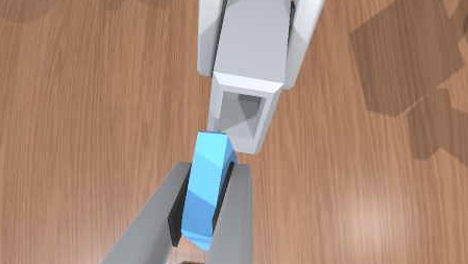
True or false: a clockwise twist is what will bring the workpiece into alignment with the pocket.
True
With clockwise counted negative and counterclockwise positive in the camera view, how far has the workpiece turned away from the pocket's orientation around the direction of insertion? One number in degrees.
+14°
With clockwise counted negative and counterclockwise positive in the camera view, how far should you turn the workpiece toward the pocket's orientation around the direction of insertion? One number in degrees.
-14°
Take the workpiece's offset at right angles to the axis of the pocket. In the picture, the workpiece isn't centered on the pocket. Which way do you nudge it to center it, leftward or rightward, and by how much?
Rightward, 4.2 mm
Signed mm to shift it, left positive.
-4.2 mm
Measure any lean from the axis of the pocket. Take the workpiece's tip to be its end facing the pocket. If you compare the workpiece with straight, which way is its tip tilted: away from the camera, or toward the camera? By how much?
Toward the camera, 4 degrees
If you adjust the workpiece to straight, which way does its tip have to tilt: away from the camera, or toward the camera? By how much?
Away from the camera, 4 degrees
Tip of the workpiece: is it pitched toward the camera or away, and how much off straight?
Toward, 4°
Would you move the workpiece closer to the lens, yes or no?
No
